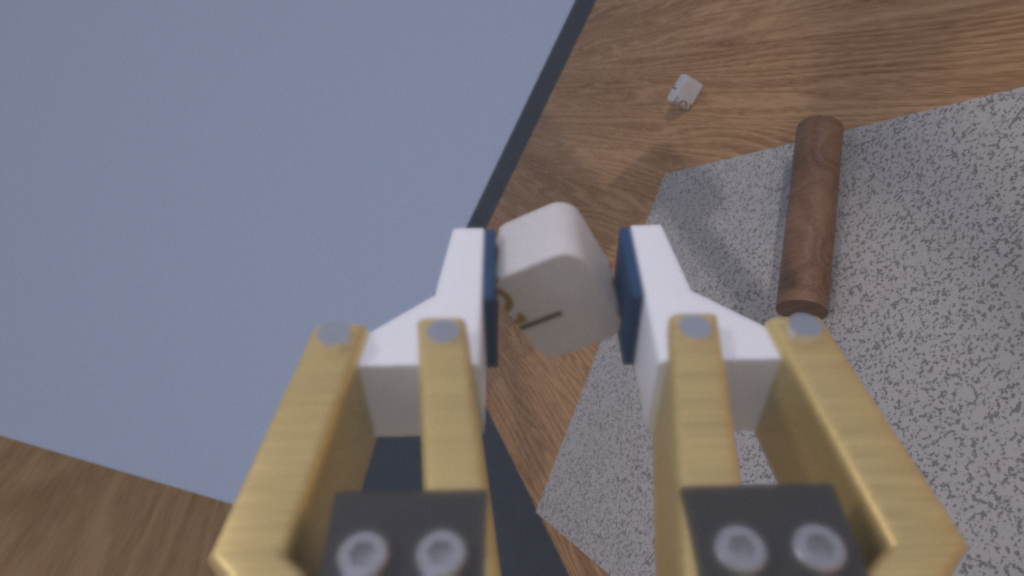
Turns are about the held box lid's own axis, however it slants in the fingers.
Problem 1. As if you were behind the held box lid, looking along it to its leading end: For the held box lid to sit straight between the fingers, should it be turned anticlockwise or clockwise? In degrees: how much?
Clockwise, 27°
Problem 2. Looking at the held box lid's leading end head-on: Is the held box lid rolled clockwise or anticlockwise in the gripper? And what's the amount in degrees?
Clockwise, 27°
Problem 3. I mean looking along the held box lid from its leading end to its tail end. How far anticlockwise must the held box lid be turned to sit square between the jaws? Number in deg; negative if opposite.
27
